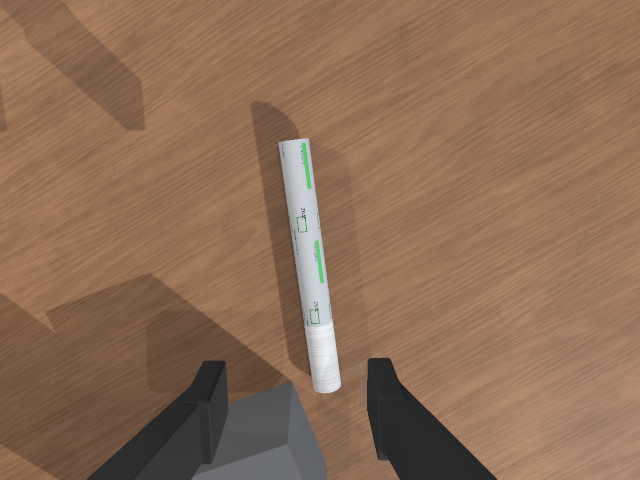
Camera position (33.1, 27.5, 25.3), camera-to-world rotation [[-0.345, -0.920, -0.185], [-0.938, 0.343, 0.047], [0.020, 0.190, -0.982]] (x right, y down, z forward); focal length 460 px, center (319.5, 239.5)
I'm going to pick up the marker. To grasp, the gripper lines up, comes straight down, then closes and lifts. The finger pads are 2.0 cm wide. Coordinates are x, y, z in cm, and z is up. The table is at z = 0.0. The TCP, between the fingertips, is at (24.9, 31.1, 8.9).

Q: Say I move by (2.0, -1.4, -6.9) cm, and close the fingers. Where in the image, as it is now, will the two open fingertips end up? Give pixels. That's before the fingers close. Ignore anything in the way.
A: (260, 279) and (363, 278)

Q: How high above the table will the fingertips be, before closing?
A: 1.9 cm

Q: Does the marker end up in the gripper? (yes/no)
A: no

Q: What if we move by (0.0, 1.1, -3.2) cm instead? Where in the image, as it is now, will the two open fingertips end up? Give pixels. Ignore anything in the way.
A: (218, 359) and (336, 357)

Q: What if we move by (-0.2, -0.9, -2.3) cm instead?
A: (258, 356) and (381, 354)

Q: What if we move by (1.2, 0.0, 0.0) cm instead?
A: (215, 359) and (356, 356)

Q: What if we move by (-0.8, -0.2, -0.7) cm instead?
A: (243, 395) and (376, 392)
